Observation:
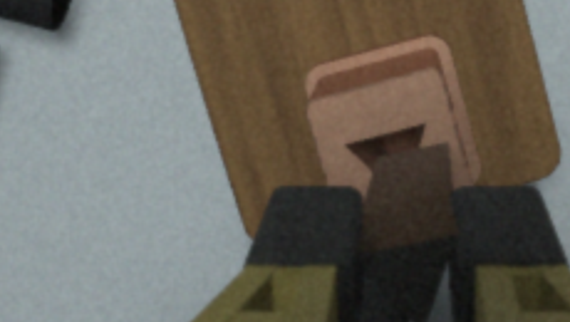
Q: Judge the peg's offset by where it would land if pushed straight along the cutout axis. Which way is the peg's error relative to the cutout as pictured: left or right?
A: Right
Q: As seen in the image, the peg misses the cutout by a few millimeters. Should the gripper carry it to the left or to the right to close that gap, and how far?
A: To the left, 4.0 mm
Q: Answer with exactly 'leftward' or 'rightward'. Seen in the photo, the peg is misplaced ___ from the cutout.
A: rightward
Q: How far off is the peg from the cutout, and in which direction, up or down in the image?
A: 0.8 mm up
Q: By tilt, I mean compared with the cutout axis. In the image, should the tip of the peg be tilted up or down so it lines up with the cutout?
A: up
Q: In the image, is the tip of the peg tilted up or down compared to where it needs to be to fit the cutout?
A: down
